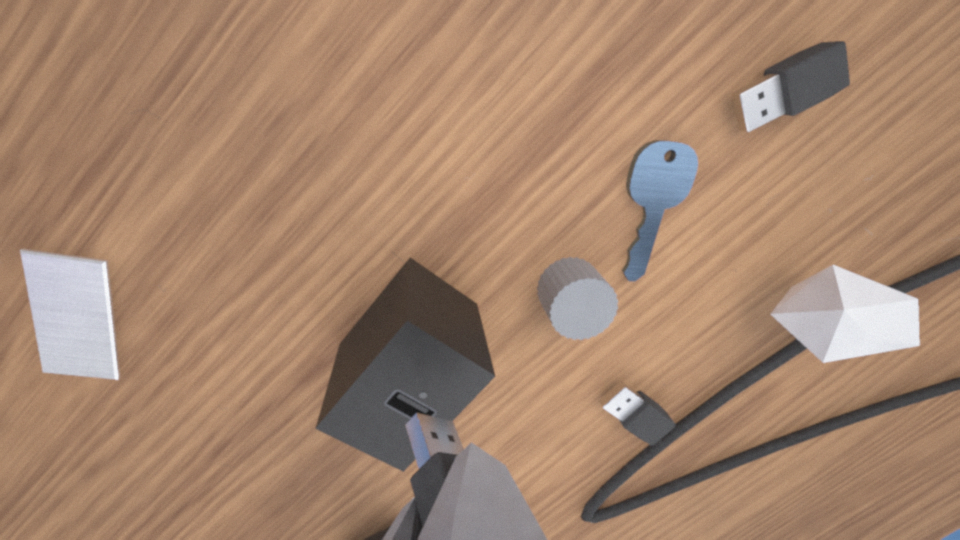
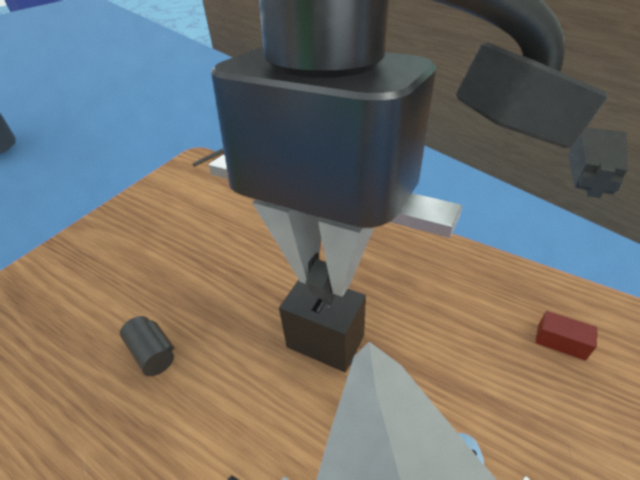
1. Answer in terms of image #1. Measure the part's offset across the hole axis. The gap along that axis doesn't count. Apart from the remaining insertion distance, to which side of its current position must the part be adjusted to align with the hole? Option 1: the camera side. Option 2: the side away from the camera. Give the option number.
2

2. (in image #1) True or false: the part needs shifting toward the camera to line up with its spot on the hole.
False

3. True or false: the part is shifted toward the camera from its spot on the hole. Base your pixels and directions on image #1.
True

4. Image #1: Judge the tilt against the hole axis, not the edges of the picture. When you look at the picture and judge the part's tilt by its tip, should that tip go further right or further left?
The tip should go further right.

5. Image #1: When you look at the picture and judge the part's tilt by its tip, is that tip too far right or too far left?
The tip is too far left.

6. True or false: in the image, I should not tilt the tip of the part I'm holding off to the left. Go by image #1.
True

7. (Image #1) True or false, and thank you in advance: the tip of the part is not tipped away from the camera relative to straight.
True

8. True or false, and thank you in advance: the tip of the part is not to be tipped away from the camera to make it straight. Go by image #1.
False

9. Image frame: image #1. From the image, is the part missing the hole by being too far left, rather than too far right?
No

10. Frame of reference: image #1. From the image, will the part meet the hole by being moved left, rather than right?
Yes
